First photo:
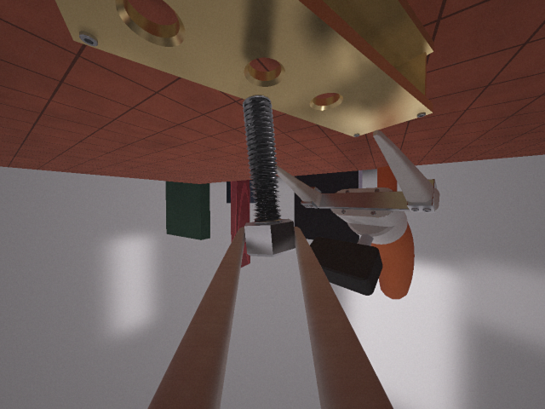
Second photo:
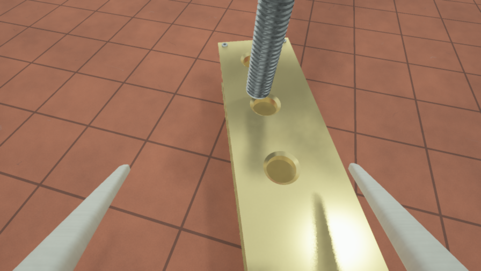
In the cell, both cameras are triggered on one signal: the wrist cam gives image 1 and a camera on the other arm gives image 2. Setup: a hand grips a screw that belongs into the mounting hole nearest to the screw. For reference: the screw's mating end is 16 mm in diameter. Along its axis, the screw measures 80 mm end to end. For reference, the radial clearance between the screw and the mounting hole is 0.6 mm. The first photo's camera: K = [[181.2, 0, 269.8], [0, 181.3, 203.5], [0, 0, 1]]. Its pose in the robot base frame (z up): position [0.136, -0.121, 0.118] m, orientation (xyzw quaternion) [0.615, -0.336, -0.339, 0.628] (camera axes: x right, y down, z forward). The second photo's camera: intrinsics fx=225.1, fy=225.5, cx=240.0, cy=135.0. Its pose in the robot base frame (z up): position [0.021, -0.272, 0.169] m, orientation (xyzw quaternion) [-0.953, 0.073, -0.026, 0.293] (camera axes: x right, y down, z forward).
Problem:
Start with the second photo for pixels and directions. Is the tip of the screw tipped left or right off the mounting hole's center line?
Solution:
Left

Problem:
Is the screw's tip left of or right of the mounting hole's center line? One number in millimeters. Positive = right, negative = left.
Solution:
-6.0

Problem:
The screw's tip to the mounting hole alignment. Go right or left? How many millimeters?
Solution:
6.0 mm right

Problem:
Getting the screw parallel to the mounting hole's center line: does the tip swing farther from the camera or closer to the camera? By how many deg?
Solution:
3 deg closer

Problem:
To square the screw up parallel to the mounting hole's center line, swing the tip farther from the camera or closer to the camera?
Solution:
Closer
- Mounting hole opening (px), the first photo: (264, 73)
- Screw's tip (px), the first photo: (257, 102)
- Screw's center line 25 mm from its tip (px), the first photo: (261, 148)
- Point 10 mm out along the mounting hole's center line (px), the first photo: (264, 93)
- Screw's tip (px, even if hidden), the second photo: (257, 90)
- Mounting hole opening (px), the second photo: (265, 104)
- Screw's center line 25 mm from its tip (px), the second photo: (264, 59)
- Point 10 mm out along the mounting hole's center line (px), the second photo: (266, 93)
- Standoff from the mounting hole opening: 12.4 mm
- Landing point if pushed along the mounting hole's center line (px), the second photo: (256, 103)
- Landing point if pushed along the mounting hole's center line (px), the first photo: (256, 79)
